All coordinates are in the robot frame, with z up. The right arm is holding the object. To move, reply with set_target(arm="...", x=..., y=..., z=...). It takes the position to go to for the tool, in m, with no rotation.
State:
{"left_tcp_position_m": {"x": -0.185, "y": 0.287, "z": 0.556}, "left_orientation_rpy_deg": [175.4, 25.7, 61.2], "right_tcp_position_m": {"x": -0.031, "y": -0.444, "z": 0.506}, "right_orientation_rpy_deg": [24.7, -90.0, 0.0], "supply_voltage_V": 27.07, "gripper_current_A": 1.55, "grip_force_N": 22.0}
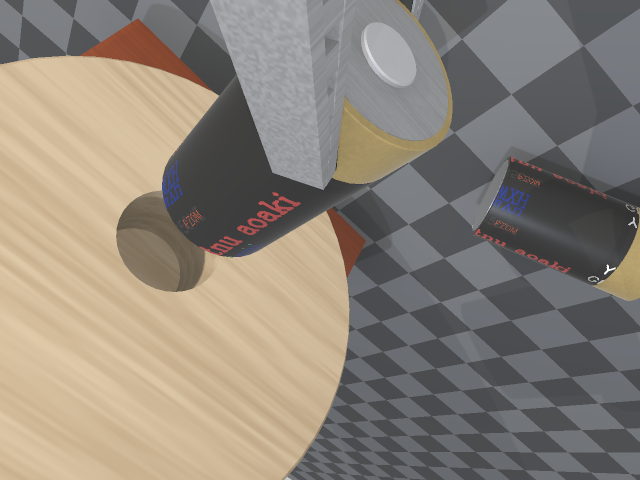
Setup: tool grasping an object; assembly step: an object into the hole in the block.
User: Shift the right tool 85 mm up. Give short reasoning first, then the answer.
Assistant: Now at {"x": -0.031, "y": -0.444, "z": 0.506}
Move by {"x": 0.000, "y": 0.000, "z": 0.085}
x: -0.031 + 0.000 = -0.031
y: -0.444 + 0.000 = -0.444
z: 0.506 + 0.085 = 0.591
=> set_target(arm="right", x=-0.031, y=-0.444, z=0.591)
